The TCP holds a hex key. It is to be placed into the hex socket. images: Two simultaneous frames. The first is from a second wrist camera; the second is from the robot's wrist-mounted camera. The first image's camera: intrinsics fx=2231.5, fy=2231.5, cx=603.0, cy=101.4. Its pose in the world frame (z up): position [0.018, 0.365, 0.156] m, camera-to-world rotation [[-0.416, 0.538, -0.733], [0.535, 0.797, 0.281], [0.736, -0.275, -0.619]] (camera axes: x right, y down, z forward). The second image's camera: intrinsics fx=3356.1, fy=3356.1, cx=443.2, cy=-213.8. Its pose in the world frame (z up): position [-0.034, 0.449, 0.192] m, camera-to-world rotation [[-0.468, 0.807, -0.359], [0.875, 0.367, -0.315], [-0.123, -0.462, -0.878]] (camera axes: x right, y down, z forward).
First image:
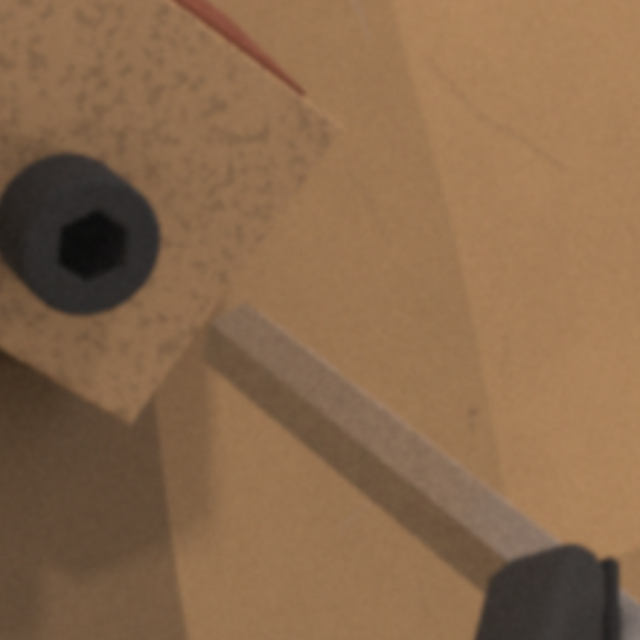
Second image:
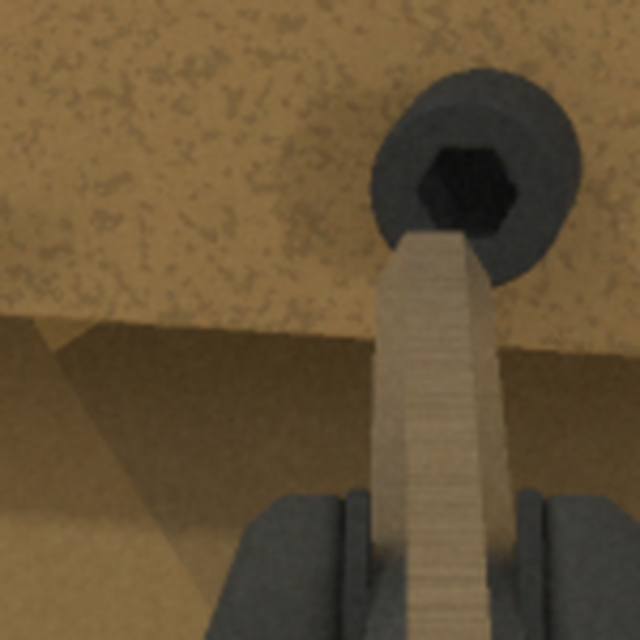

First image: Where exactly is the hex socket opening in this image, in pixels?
[92, 248]

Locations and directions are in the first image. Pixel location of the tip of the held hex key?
[234, 337]

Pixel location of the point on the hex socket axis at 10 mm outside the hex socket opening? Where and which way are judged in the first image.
[136, 287]

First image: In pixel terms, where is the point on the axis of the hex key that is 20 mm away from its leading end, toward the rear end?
[397, 467]

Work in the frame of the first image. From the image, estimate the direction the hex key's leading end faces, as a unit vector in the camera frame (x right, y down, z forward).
[-0.61, -0.31, 0.73]

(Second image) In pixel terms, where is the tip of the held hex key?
[433, 278]

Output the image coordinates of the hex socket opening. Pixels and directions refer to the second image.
[466, 194]

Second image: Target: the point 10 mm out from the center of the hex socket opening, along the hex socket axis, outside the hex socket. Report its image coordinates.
[436, 241]

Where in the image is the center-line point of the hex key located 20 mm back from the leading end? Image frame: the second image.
[437, 408]

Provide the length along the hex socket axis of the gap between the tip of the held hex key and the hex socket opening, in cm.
2.3

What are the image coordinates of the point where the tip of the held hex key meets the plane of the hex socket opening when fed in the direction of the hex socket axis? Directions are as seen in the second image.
[502, 167]

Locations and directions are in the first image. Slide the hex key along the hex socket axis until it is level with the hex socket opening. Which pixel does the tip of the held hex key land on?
[125, 243]

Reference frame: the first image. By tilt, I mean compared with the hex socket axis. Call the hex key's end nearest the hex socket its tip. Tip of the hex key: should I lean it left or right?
Right.

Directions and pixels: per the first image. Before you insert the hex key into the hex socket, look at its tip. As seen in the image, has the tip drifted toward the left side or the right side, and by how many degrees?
The left side, 7.6 degrees

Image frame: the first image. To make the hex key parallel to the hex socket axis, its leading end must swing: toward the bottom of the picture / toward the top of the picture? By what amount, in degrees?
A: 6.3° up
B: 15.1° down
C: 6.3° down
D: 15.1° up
C

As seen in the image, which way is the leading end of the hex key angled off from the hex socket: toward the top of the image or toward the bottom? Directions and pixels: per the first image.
top

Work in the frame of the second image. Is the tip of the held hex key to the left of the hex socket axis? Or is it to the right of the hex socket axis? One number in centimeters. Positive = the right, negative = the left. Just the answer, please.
+0.2

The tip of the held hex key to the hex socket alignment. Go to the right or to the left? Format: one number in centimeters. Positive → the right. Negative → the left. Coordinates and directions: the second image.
-0.2
